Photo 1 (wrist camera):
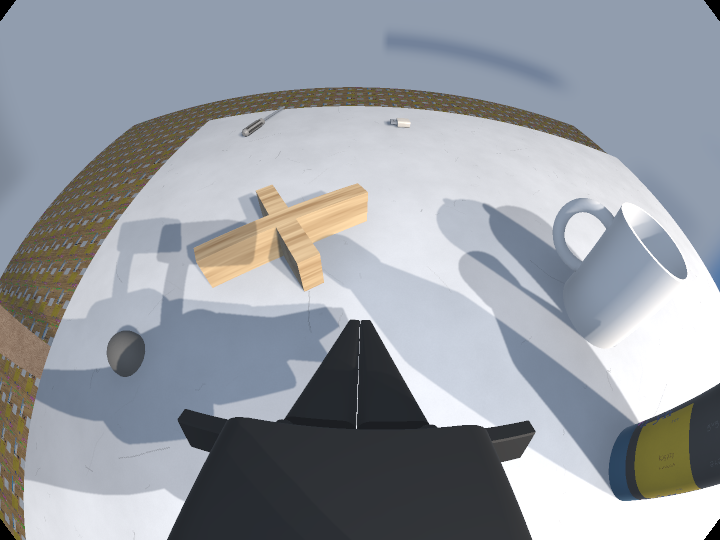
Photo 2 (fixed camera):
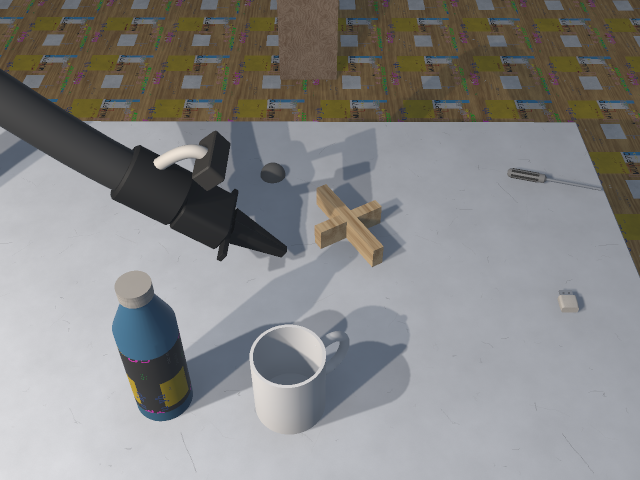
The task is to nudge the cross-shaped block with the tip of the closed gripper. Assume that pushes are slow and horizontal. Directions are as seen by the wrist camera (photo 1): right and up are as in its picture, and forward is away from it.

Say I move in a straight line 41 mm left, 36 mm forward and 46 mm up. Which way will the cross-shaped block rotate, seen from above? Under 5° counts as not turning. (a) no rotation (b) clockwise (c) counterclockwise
a

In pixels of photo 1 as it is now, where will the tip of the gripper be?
[295, 244]

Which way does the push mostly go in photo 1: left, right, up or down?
up
